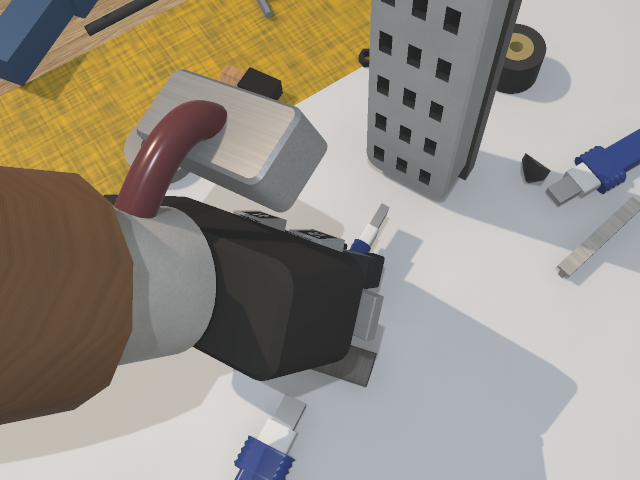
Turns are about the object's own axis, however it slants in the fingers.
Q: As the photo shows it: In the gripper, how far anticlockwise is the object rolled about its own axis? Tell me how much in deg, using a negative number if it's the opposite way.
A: -31
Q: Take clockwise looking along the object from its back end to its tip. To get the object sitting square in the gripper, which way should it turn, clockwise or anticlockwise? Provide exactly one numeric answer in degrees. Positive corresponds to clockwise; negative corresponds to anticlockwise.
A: -31
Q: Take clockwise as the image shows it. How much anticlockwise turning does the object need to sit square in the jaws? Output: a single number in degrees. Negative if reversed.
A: 31
